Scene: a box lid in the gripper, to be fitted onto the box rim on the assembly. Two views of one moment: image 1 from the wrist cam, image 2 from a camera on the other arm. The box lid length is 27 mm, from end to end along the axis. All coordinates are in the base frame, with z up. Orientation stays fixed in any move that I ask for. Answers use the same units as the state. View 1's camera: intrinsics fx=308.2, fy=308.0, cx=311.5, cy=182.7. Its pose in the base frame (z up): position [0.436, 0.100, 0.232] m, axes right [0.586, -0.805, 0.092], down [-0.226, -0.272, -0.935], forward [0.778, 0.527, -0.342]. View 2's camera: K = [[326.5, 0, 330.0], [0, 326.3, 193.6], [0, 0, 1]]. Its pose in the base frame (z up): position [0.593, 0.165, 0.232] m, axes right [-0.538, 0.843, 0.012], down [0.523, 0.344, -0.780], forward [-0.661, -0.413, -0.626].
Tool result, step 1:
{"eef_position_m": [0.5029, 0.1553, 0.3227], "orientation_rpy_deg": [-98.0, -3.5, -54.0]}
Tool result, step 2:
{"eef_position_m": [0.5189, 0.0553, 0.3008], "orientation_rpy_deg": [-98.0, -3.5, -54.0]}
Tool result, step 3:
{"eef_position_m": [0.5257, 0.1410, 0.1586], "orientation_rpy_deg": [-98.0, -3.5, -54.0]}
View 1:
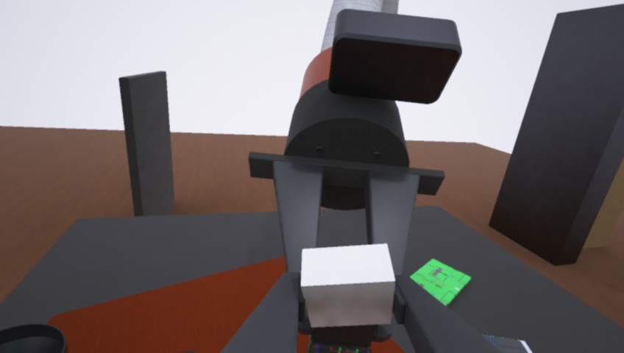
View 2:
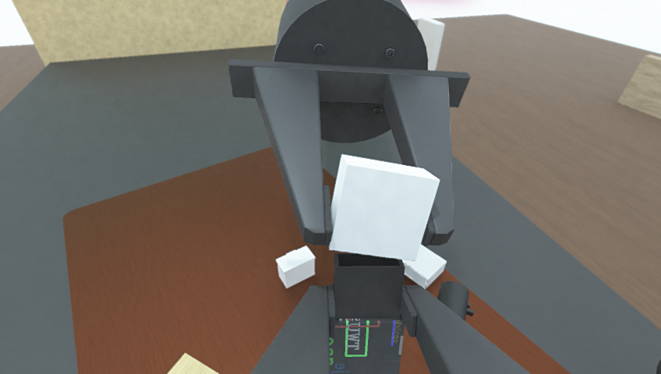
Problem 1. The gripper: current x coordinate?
0.5257
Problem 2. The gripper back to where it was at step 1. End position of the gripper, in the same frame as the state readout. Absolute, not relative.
[0.5029, 0.1553, 0.3227]
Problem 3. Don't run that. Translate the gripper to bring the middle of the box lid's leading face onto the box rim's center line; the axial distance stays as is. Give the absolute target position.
[0.5273, 0.1418, 0.1592]
